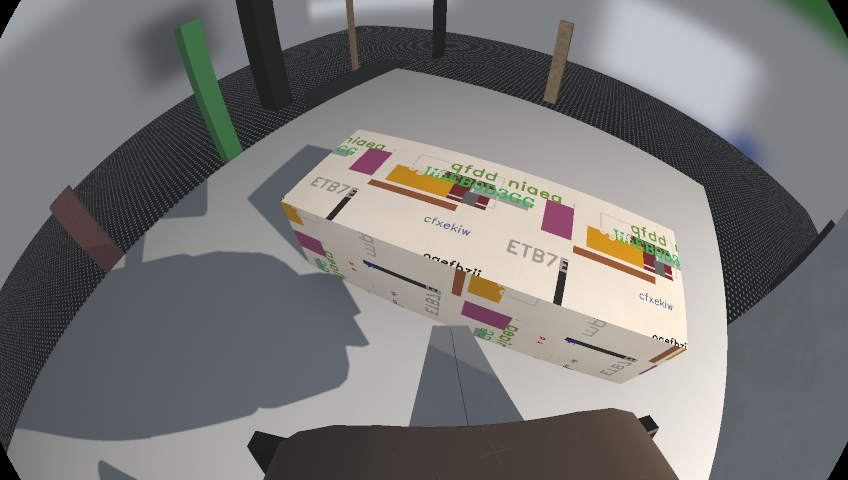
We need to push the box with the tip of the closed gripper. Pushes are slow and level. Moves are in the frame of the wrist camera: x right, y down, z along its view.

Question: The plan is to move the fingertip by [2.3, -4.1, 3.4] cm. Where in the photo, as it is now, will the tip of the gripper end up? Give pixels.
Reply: [490, 235]

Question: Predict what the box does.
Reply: It slides along with almost no turn.
